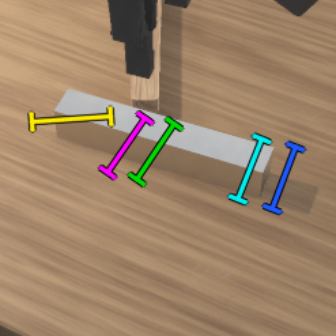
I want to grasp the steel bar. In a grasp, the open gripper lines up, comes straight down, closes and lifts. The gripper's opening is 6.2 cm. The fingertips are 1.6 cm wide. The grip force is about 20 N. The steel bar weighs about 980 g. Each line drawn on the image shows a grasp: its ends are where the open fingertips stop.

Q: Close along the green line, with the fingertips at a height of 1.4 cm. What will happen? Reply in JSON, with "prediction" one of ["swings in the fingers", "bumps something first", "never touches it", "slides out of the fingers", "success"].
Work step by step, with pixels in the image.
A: Open fingertips: (136, 179) and (174, 123)
Way in: clear.
The fingers overlap it by 1.6 cm from their tips.
Width at the pads: 2.6 cm
Once gripped, the pads press on it head-on.
Weight: about 980 g
Center of mass: (161, 142), 0.1 cm horizontally from the middle of where it's gripped
The pads can hold that.
Answer: {"prediction": "success"}
